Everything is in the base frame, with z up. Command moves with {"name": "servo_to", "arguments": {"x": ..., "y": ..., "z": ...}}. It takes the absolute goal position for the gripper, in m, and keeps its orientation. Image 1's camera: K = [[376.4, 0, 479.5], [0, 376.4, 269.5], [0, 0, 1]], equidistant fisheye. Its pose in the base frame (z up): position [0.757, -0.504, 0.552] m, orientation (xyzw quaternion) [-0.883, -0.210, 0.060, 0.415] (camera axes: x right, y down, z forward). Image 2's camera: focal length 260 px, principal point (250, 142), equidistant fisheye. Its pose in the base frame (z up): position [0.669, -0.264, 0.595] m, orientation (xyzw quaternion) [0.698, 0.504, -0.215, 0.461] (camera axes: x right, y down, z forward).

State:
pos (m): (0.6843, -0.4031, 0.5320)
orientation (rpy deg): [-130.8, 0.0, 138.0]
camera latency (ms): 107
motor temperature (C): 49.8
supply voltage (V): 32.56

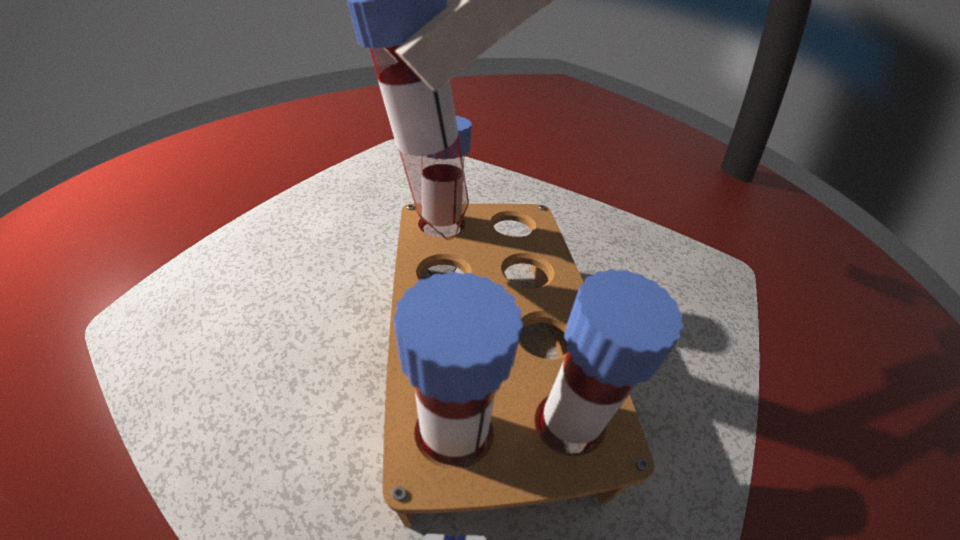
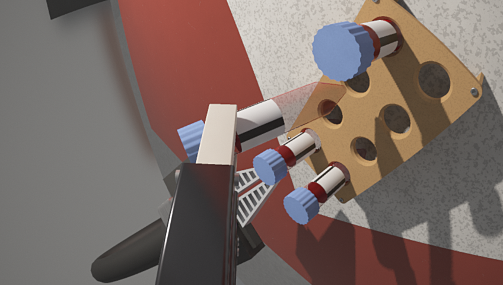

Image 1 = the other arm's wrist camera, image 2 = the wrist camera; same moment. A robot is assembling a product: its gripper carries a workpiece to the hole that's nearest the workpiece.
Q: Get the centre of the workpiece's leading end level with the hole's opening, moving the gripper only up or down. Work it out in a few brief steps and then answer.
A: Now at (0.6843, -0.4031, 0.5320)
Move by (0.0000, 0.0000, -0.0209)
x: 0.6843 + 0.0000 = 0.6843
y: -0.4031 + 0.0000 = -0.4031
z: 0.5320 - 0.0209 = 0.5111
Answer: {"name": "servo_to", "arguments": {"x": 0.6843, "y": -0.4031, "z": 0.5111}}
